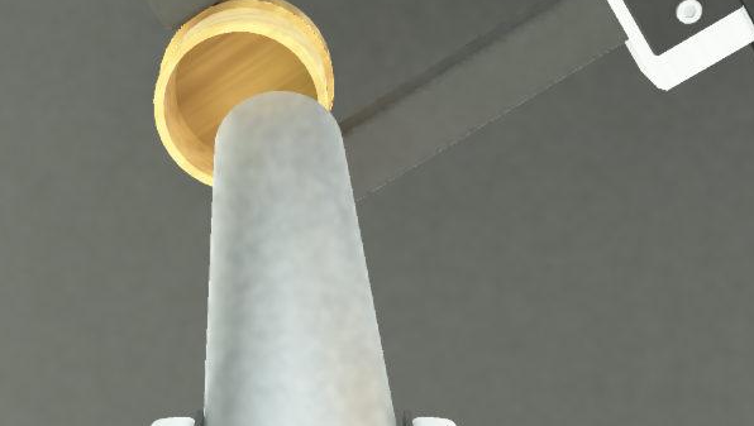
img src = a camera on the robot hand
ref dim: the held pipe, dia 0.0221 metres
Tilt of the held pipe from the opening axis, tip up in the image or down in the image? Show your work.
Tip at (278, 149)
50 mm back along its center line: (292, 332)
If it were straight, that would be at (269, 252)
The difference has a component of 83.7 px down in the image
At about 7.26 px/mm, that's 83.7 / 7.26 = 11.5 mm
Its tail end leans asin(11.5 / 50) = 13° that way, so its tip points up in the image
So: Up
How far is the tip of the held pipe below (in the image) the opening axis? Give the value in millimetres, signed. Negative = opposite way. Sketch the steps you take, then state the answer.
Tip at (278, 149), opening at (241, 109)
Gap along the axis ≈ 4.5 mm
Pushed straight in, it lands at (279, 142)
Its miss has a component of 33.6 px down in the image
Scale that way ≈ 5.57 px/mm
Offset = 33.6 / 5.57 = 6.0 mm
So: 6.0
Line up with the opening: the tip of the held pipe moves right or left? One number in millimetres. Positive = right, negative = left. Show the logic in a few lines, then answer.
Tip at (278, 149), opening at (241, 109)
Gap along the axis ≈ 4.5 mm
Pushed straight in, it lands at (279, 142)
Its miss has a component of 38.0 px right
Scale that way ≈ 5.73 px/mm
Offset = 38.0 / 5.73 = 6.6 mm
So: -6.6
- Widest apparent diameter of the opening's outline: 156 px
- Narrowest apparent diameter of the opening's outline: 150 px
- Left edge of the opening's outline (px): (163, 109)
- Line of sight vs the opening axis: 13 degrees
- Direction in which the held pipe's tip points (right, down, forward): [-0.06, -0.51, 0.86]
